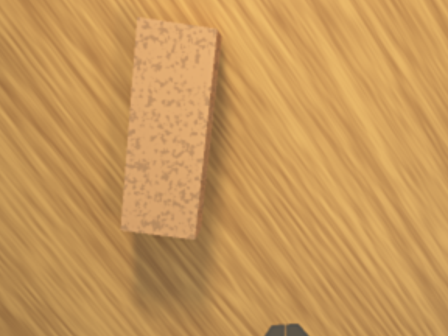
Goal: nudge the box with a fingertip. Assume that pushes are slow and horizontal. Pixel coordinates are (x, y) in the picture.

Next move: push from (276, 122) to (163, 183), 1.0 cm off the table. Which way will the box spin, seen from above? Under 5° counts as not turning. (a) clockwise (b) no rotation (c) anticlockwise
a
